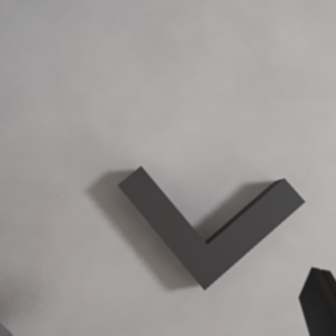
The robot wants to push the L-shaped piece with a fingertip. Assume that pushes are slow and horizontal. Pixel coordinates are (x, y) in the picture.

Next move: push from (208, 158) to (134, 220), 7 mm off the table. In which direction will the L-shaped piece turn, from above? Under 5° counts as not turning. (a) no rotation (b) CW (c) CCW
c
